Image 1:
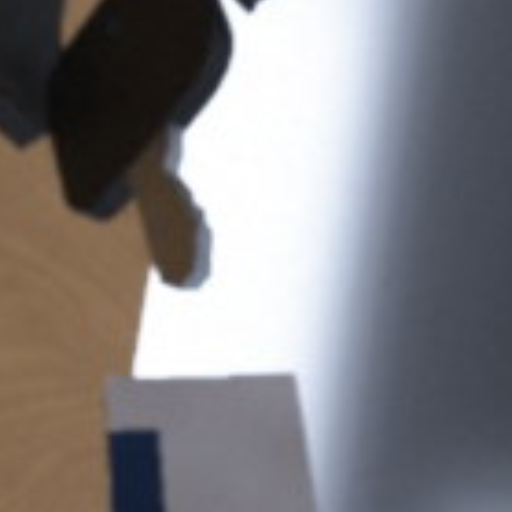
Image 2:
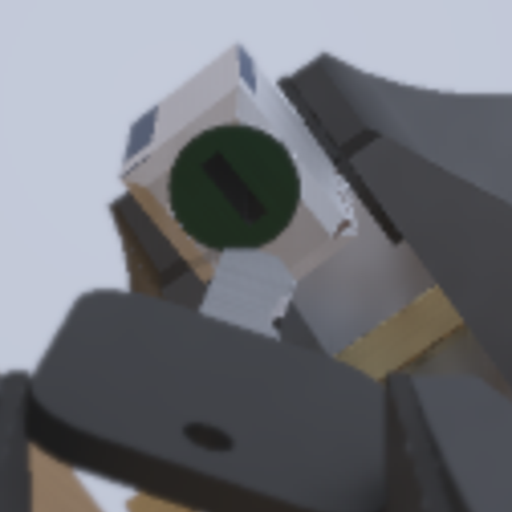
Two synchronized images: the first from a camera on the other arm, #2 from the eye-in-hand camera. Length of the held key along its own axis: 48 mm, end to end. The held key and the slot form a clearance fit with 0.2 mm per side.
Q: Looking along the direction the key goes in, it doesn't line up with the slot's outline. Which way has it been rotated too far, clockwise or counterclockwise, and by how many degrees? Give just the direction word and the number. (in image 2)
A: counterclockwise 34

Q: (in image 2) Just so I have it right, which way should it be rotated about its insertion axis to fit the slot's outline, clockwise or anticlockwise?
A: Clockwise

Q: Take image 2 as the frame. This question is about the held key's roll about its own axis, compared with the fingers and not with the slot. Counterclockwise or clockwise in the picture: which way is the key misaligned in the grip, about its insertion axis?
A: clockwise

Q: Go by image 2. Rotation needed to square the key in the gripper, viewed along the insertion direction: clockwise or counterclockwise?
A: Counterclockwise

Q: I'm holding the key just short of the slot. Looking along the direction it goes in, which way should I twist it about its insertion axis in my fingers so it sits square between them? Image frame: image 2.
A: Counterclockwise

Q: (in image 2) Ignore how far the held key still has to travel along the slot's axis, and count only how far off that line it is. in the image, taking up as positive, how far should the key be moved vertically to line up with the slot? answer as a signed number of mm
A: +2.9 mm

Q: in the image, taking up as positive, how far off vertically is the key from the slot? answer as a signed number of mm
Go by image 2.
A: -2.9 mm

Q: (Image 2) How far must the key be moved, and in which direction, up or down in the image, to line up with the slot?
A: 2.9 mm up

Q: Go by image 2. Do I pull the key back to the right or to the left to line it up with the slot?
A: left

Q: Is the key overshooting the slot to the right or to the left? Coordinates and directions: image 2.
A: right

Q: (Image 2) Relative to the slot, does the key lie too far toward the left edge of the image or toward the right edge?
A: It lies too far toward the right edge.

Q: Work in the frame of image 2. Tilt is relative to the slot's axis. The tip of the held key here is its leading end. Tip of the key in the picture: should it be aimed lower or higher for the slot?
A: lower

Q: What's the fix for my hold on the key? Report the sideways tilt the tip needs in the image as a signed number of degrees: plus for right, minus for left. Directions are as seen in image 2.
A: -7°

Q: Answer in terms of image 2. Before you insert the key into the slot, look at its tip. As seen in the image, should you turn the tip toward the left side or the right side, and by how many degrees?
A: The left side, 7 degrees
